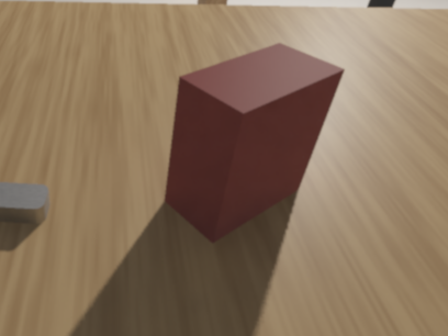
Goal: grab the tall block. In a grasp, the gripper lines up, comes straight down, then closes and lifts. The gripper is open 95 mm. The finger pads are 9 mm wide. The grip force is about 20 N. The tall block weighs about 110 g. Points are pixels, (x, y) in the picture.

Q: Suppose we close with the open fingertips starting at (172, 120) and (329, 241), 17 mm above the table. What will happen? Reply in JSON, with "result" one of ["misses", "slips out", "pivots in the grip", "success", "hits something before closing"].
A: {"result": "success"}
